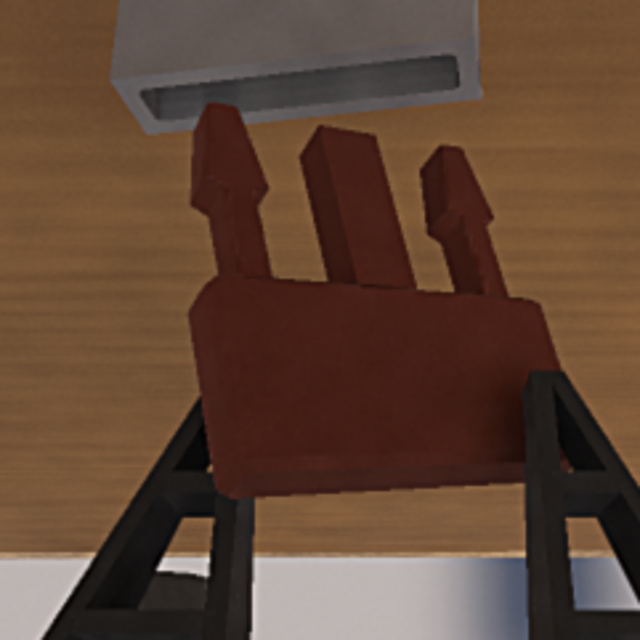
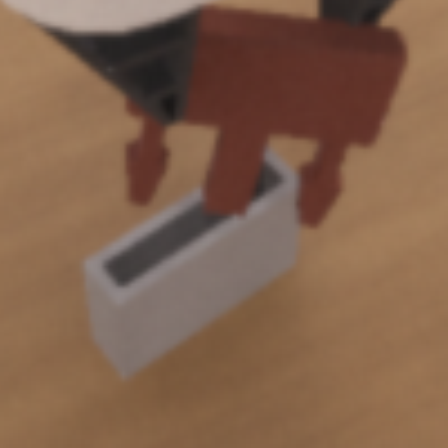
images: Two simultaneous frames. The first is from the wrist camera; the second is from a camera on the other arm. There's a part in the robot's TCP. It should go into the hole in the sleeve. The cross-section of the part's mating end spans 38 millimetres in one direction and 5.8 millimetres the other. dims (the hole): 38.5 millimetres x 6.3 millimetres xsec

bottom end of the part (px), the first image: (336, 142)
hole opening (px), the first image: (298, 89)
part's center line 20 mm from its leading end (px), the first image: (372, 285)
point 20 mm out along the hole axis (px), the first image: (292, 236)
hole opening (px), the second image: (195, 222)
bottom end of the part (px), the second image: (223, 203)
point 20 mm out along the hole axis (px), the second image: (195, 160)
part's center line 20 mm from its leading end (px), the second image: (245, 127)
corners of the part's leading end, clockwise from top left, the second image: (129, 179), (317, 203), (319, 228), (128, 203)
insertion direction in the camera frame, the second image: [0.12, 0.63, 0.77]
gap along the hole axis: 6.0 mm
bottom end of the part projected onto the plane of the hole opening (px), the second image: (222, 221)
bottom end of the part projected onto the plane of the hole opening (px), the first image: (337, 100)

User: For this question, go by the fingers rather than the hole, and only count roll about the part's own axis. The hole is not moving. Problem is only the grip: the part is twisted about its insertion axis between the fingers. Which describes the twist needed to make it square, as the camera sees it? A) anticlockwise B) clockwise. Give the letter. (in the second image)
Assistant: A

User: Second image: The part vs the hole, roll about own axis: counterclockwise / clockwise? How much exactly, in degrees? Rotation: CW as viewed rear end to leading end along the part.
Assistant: 39 deg clockwise

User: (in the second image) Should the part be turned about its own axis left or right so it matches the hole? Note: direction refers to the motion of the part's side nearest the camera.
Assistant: right

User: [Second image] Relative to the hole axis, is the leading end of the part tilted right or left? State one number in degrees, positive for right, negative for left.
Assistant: -10

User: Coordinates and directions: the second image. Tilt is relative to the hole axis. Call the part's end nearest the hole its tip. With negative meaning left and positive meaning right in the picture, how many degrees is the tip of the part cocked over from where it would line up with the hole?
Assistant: -10°

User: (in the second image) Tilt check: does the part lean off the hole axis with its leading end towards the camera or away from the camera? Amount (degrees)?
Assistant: 9 deg towards

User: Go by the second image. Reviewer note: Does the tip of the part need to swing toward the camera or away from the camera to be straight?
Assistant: The tip needs to swing 9° away from the camera.

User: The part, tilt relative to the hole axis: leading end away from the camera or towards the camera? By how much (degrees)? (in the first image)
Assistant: 4 deg away

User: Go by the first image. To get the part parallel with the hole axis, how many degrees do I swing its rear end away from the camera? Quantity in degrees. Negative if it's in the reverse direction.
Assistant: 4
